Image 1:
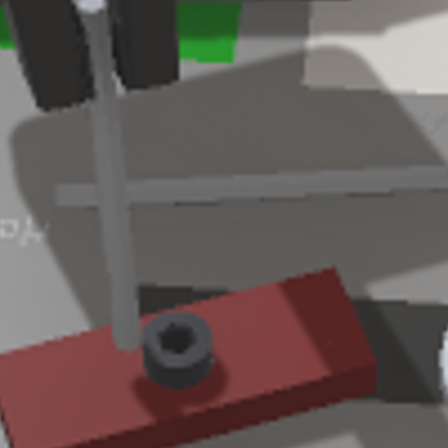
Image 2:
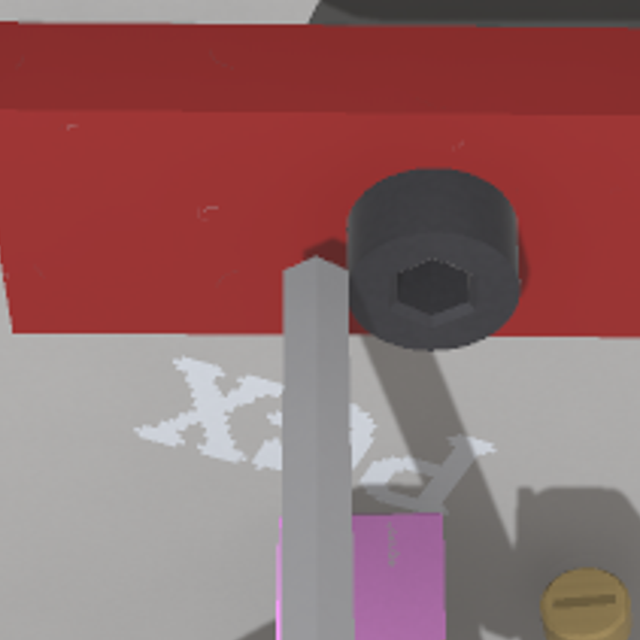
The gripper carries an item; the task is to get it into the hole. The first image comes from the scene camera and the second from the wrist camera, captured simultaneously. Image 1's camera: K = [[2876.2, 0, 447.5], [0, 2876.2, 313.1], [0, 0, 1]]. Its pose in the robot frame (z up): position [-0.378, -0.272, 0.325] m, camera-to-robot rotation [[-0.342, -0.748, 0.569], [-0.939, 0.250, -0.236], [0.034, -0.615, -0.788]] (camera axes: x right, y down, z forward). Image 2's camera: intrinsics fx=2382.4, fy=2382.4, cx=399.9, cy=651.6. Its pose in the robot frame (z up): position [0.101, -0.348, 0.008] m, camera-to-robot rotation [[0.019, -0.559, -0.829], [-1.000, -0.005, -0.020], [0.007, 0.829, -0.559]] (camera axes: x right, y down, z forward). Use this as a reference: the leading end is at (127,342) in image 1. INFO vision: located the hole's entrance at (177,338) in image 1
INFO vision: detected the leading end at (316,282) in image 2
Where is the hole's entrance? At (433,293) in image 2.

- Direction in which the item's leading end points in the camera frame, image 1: [0.00, 0.72, 0.70]
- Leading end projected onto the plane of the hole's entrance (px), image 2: (316,277)
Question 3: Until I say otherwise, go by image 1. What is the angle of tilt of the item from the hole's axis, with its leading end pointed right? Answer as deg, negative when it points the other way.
1
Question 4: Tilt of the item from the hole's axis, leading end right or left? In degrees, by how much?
1° right
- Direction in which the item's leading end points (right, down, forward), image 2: [-0.03, -0.74, 0.67]
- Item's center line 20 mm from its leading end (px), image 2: (316,454)
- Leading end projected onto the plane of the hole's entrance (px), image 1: (128,344)
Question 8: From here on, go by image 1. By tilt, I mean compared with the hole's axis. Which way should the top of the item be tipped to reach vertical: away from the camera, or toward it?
toward
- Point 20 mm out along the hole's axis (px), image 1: (172,275)
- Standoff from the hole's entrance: 1 mm
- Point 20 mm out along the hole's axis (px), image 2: (437,489)
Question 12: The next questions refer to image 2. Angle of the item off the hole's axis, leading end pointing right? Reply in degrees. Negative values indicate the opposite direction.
-1
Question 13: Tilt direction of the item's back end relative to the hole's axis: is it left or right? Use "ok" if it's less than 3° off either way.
ok
